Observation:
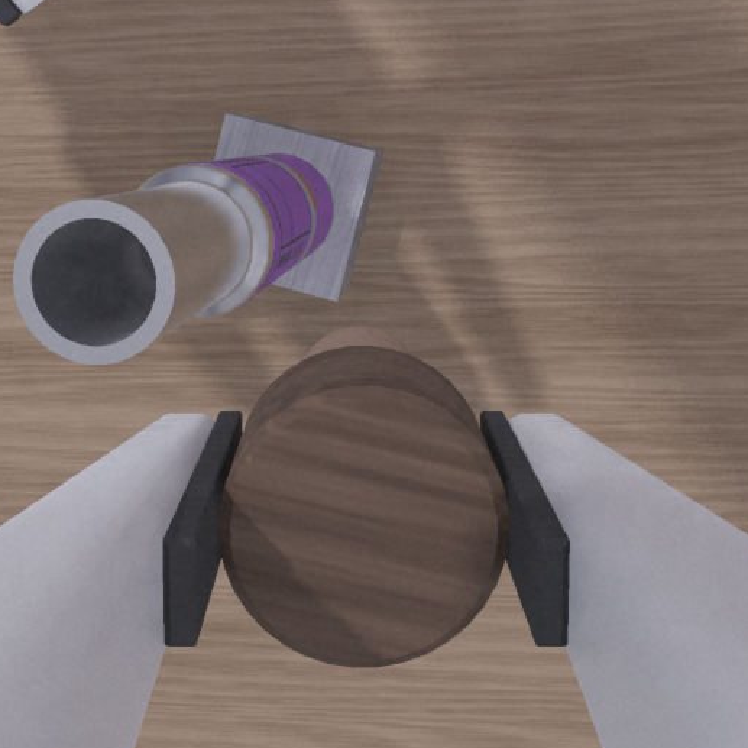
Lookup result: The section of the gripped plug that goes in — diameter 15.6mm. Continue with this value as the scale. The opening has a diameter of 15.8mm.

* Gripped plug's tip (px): (359, 386)
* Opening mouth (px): (93, 282)
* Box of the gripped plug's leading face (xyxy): [298, 326, 419, 445]
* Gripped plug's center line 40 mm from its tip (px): (362, 503)
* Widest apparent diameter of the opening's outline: 129 px
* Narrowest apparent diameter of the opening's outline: 123 px
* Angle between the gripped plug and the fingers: 0°
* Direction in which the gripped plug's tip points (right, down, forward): [0.00, -0.10, 0.99]

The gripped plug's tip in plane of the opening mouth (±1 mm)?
No
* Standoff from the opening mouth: 7.0 mm
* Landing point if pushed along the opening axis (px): (365, 373)

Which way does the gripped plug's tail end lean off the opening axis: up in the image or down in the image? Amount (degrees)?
Down, 1°

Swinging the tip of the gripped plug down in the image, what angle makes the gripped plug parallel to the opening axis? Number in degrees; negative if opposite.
1

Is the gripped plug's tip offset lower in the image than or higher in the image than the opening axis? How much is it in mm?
Lower, 10.5 mm
